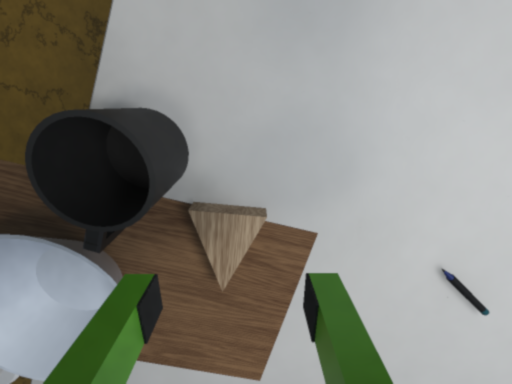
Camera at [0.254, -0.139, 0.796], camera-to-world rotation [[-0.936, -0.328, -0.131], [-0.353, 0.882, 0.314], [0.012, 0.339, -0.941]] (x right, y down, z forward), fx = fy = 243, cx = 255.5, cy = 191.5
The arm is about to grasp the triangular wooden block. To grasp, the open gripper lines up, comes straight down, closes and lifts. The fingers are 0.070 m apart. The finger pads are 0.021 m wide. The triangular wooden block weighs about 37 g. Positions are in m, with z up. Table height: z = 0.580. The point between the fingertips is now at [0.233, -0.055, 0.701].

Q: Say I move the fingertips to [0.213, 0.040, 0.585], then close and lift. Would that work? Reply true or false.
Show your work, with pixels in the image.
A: Open fingertips: [197, 284] and [262, 284]
Their height above the table: 0.005 m
Way in: clear.
The fingers overlap it by 0.015 m from their tips.
Width at the pads: 0.004 m
Once gripped, the pads press on it about 20° from head-on.
Weight: about 37 g
Center of mass: [227, 236], 0.055 m horizontally from the middle of where it's gripped
The pads can hold that.
Answer: true

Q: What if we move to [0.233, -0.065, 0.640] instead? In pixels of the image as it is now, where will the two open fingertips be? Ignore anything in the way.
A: [194, 218] and [292, 218]

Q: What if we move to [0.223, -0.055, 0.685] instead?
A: [188, 275] and [314, 274]

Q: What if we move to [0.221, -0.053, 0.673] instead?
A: [196, 264] and [311, 264]

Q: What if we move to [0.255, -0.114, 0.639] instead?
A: [182, 141] and [291, 141]

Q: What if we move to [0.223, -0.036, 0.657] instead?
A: [191, 270] and [293, 269]

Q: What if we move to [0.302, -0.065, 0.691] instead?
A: [28, 221] and [176, 220]

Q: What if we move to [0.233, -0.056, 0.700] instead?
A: [161, 288] and [304, 287]
